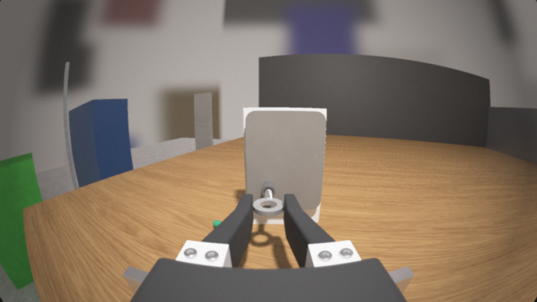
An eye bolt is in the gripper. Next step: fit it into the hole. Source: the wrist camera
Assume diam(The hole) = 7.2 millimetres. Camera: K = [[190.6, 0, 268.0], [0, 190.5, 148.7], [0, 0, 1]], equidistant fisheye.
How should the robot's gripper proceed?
It's lined up and straight, so push it straight in.
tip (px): (268, 192)
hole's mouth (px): (268, 192)
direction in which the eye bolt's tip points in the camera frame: [0.00, -0.19, 0.98]
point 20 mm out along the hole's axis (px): (268, 204)
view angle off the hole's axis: 24 degrees
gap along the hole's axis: 0.6 mm
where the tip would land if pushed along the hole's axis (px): (268, 192)
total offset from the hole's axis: 0.0 mm
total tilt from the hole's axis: 0 degrees
